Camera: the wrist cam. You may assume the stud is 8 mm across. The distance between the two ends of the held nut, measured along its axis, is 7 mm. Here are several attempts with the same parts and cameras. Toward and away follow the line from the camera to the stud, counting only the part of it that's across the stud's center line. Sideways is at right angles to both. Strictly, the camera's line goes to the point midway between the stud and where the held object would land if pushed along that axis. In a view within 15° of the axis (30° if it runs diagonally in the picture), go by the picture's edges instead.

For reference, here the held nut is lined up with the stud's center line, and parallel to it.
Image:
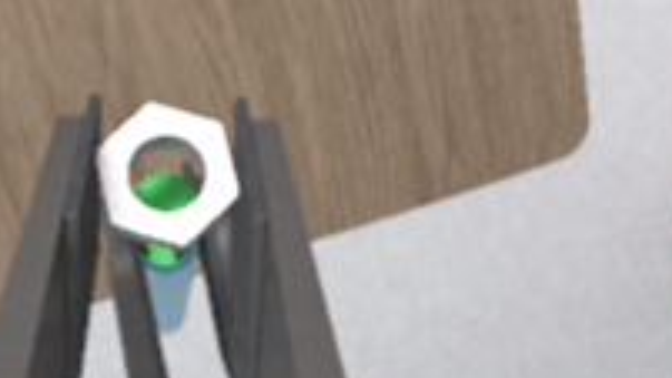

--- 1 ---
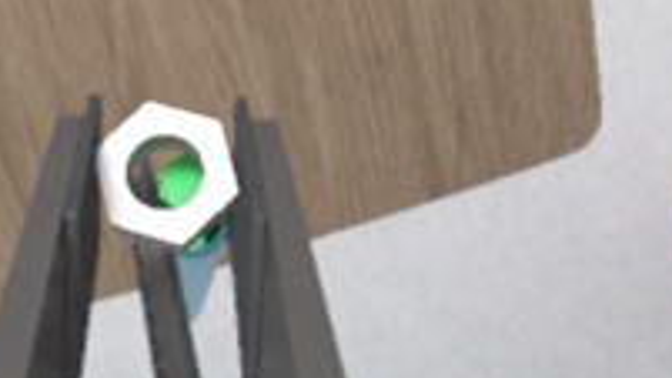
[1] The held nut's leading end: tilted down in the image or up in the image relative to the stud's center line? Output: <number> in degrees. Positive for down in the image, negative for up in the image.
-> 1.1

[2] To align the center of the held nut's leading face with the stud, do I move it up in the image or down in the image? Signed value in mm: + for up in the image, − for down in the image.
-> 1

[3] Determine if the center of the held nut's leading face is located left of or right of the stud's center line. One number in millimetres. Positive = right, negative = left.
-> -3

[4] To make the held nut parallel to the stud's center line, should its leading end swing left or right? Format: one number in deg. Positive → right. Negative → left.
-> -3.4

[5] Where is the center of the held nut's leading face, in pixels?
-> (168, 187)

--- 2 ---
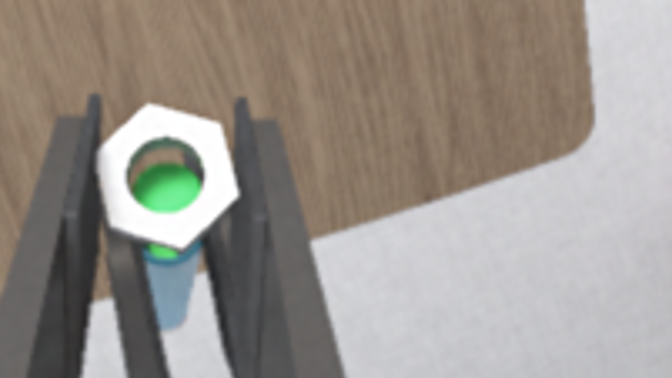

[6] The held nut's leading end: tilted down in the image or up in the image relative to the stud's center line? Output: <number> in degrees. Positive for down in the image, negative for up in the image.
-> -1.7

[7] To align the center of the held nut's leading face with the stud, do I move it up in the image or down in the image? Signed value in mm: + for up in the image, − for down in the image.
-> 0

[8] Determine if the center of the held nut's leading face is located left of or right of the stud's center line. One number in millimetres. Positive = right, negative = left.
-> 0

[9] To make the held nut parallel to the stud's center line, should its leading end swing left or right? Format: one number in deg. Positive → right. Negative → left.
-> -2.2

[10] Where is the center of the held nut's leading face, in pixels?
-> (167, 186)

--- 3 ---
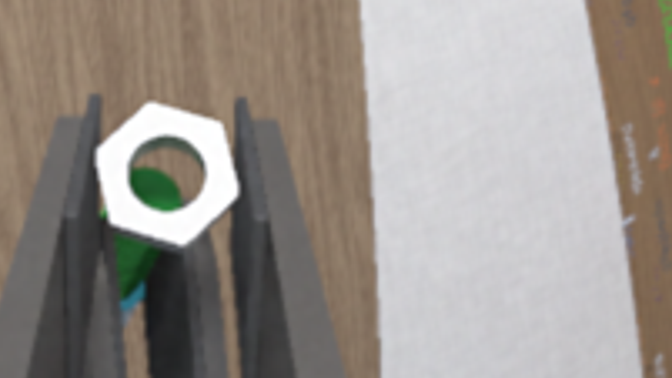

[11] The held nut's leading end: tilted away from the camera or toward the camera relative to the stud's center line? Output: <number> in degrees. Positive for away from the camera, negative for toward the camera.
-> 20.8

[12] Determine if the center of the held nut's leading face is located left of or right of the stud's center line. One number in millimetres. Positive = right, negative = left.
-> 1

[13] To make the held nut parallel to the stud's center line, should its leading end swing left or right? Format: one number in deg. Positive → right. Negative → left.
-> -5.3

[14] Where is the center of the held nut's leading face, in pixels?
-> (166, 186)

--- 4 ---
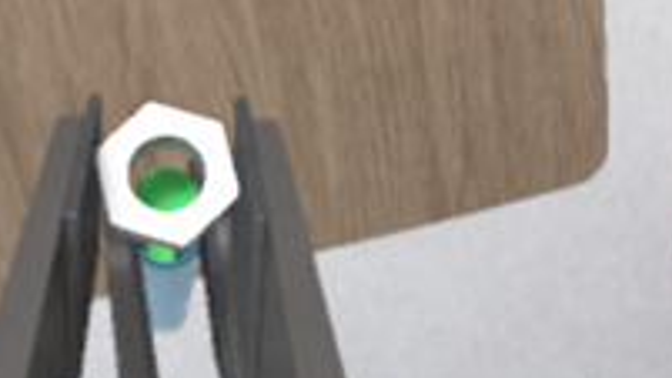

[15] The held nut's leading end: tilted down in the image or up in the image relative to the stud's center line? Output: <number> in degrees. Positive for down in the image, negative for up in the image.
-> 0.0

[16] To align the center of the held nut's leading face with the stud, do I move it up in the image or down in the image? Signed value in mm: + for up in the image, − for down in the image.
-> 0

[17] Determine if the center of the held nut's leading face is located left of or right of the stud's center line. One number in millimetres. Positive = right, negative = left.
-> 0

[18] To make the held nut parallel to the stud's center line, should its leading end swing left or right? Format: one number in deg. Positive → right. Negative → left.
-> 0.0

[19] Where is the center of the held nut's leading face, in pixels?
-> (166, 186)

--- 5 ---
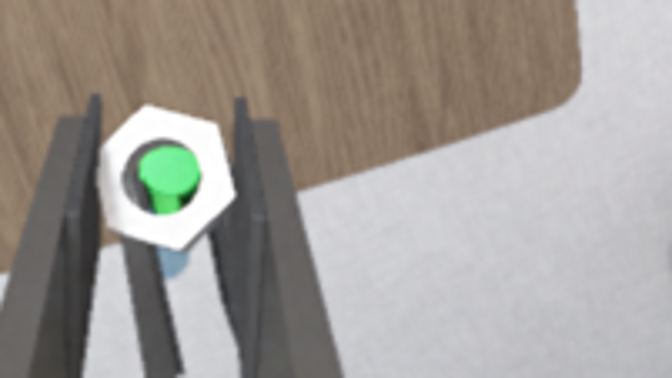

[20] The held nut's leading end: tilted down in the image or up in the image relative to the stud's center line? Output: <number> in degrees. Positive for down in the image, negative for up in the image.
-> -0.2

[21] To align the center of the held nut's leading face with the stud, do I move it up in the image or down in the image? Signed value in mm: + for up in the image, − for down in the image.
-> 6

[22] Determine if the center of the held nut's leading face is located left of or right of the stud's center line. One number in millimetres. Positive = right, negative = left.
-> 0

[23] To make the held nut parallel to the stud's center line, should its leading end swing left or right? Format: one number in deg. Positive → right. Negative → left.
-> -7.5

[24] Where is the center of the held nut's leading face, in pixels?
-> (170, 186)

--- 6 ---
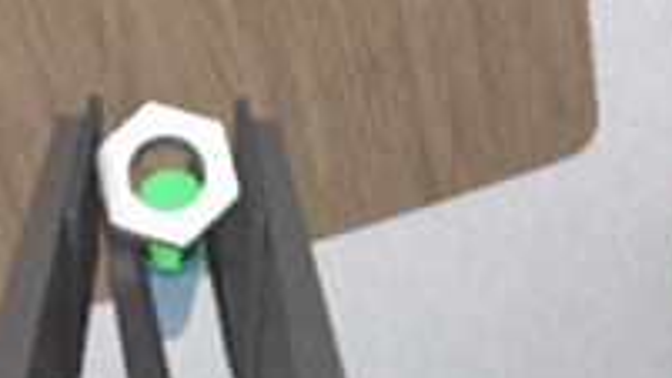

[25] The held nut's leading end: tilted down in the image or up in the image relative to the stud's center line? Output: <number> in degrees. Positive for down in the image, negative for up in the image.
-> 0.0

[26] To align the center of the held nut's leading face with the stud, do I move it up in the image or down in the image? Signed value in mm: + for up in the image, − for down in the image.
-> -2

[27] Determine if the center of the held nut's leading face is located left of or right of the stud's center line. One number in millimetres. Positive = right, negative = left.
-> 0

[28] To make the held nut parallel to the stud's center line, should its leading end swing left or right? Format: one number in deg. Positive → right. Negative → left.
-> 0.0

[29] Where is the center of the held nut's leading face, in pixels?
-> (166, 186)

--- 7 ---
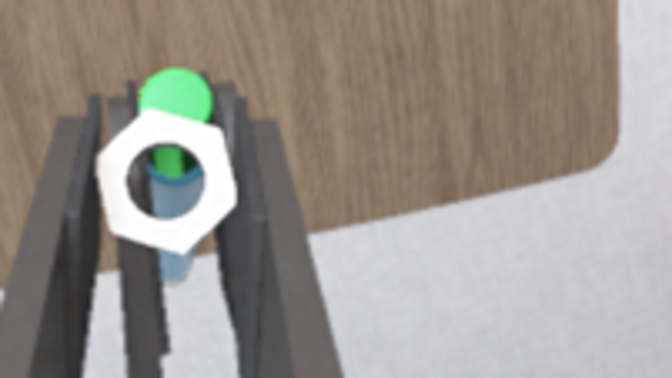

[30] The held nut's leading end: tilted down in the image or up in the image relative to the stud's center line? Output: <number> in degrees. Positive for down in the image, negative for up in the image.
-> -7.1

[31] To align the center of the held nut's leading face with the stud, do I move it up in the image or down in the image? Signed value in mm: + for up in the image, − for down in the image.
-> 10

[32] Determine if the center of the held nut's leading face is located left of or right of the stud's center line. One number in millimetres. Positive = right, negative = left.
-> -1

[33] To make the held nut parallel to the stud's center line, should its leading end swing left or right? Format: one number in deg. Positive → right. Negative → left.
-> -1.0

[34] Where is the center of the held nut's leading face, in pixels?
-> (166, 186)
